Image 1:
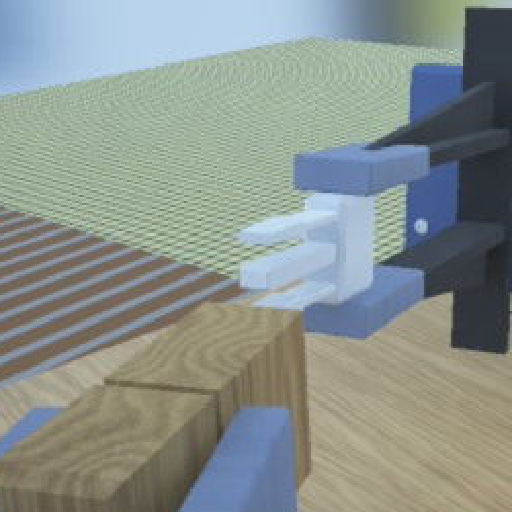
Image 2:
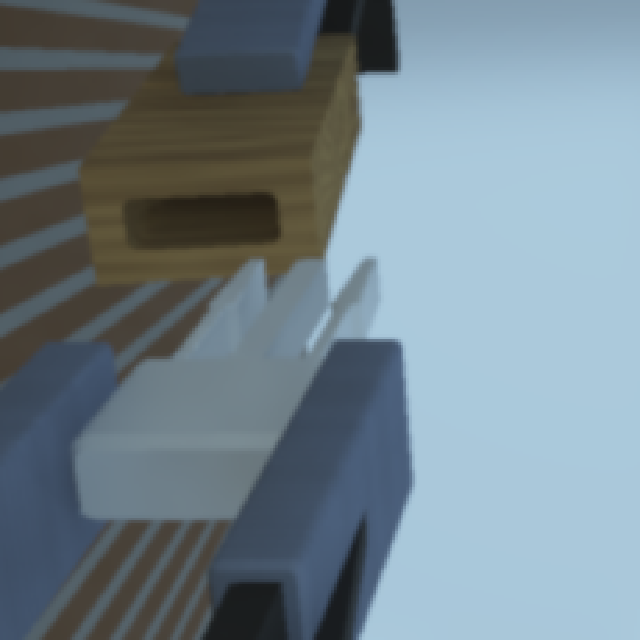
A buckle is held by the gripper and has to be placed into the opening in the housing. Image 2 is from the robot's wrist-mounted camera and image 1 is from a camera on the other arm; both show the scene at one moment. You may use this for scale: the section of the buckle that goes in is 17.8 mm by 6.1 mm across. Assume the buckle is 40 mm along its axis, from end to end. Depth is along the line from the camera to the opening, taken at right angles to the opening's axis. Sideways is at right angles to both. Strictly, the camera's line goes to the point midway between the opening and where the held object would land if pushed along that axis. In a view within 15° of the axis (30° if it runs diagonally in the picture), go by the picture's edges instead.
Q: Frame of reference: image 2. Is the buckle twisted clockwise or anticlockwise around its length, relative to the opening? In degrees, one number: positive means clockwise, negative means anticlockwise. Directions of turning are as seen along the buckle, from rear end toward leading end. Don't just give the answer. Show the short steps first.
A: Across its leading end, its midline runs from (251, 280) to (379, 279)
Matched to the opening, that would run from (251, 279) to (379, 280)
So it's rolled about 1° anticlockwise
Answer: -1

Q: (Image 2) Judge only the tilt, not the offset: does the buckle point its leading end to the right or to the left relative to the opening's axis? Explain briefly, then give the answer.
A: Leading end at (315, 280)
30 mm back along its center line: (225, 419)
If it were straight, that would be at (269, 439)
The difference has a component of 48.3 px to the left
At about 10.17 px/mm, that's 48.3 / 10.17 = 4.7 mm
Its rear end leans asin(4.7 / 30) = 9° that way, so its leading end points to the right
Answer: right

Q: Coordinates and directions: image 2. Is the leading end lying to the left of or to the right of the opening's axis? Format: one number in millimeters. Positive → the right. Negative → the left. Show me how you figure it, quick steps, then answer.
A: Leading end at (315, 280), opening at (202, 221)
Gap along the axis ≈ 8.6 mm
Pushed straight in, it lands at (325, 245)
Its miss has a component of 123.2 px to the right
Scale that way ≈ 7.92 px/mm
Offset = 123.2 / 7.92 = 15.6 mm
Answer: +15.6

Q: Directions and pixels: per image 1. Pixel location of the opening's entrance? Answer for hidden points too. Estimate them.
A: (259, 387)

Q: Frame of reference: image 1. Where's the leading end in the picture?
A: (252, 279)

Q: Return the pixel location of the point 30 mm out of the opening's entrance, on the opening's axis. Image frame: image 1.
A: (330, 313)

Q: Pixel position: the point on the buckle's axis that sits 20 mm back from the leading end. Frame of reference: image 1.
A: (309, 255)

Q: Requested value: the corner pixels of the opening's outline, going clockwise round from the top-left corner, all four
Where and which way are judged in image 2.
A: (120, 199), (276, 191), (282, 243), (128, 251)

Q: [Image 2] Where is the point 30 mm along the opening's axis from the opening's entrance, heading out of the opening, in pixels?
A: (133, 361)

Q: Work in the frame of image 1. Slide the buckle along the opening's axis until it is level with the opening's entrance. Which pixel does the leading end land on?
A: (227, 298)
